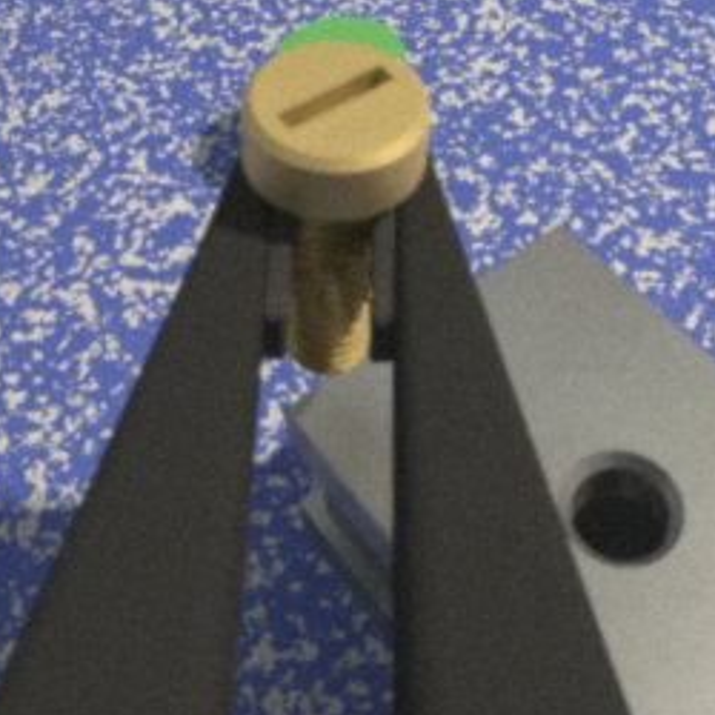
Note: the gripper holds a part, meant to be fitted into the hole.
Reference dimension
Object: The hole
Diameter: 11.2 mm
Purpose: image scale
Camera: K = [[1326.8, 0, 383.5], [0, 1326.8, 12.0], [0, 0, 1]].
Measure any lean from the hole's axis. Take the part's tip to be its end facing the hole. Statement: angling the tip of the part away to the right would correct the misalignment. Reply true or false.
true
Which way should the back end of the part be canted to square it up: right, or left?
It should be canted left.
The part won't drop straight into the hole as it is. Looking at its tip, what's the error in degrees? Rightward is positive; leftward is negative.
-6°
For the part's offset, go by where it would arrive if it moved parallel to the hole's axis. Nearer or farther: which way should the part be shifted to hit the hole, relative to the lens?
Nearer
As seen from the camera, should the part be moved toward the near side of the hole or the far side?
near
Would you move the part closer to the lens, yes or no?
Yes
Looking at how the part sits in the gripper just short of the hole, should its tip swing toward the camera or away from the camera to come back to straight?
Its tip should swing 2° away from the camera.
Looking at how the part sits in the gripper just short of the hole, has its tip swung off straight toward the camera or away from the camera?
Its tip has swung 2° toward the camera.
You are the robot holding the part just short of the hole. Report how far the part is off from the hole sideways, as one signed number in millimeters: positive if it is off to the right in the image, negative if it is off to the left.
-33.5 mm
